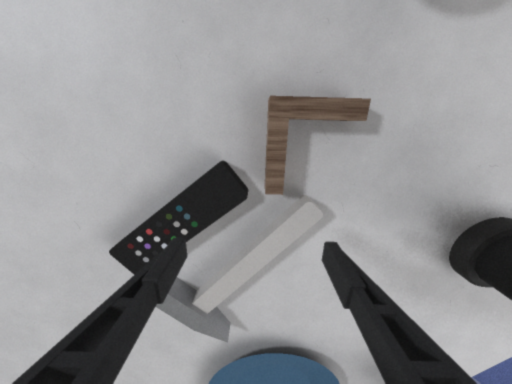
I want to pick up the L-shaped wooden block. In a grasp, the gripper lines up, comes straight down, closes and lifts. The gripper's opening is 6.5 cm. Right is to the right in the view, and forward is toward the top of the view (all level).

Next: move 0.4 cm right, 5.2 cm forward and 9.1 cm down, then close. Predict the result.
The fingers miss it, and close on air.

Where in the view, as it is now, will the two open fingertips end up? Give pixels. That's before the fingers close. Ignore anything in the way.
(221, 128) and (300, 130)

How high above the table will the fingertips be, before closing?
4.2 cm
